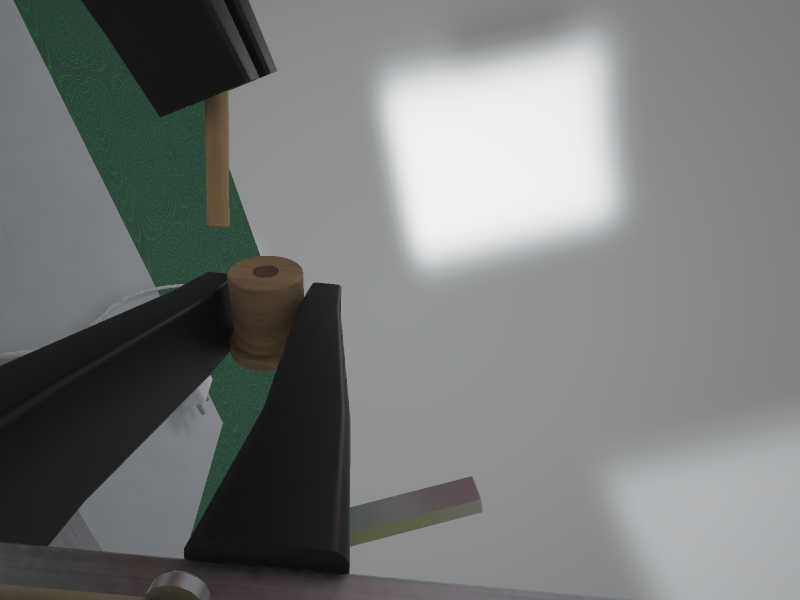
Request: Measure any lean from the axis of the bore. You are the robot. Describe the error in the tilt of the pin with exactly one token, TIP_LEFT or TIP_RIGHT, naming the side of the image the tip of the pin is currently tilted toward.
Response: TIP_LEFT
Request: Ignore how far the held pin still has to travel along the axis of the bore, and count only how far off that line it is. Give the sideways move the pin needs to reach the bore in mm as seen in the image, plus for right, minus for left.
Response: +9.8 mm
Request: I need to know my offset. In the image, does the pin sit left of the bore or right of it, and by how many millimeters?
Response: Left of it, 9.8 mm
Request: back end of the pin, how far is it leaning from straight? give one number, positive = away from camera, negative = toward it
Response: +17°
